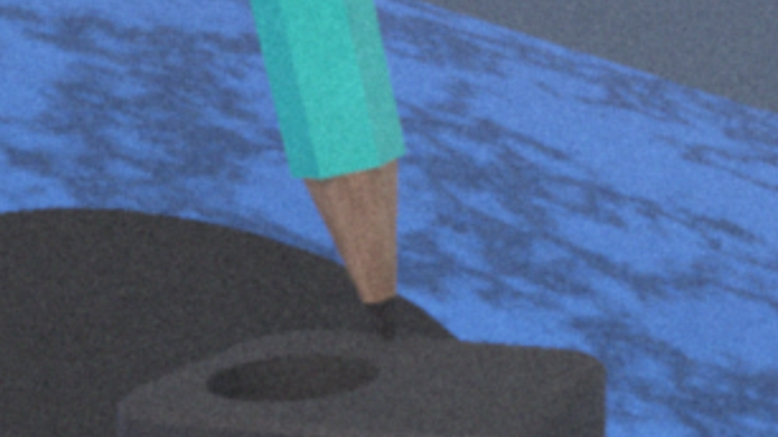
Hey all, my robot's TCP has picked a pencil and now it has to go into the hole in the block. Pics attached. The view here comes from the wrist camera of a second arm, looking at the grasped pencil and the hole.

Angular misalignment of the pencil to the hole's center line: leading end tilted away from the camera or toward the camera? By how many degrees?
Away, 2°
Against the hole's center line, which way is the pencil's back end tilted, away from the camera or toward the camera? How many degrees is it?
Toward, 2°
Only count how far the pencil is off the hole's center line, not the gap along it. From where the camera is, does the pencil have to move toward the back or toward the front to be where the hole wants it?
front
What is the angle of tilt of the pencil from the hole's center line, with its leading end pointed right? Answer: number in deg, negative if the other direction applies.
10
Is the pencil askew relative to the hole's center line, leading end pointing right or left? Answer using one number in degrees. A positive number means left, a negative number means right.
-10
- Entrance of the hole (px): [293, 376]
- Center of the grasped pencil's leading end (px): [388, 339]
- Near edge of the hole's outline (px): [290, 401]
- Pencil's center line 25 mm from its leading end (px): [331, 87]
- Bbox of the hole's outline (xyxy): [204, 355, 378, 401]
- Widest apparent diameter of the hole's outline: 175 px
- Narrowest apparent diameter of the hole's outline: 45 px
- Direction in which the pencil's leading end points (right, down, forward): [0.17, 0.96, 0.22]
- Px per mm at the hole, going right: 11.8
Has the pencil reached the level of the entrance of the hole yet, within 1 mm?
Yes
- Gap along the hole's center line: 0.2 mm
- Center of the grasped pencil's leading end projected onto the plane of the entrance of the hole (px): [389, 342]
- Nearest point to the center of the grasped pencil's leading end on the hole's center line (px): [293, 374]
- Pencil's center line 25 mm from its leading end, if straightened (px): [381, 81]
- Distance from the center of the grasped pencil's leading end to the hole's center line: 13.5 mm
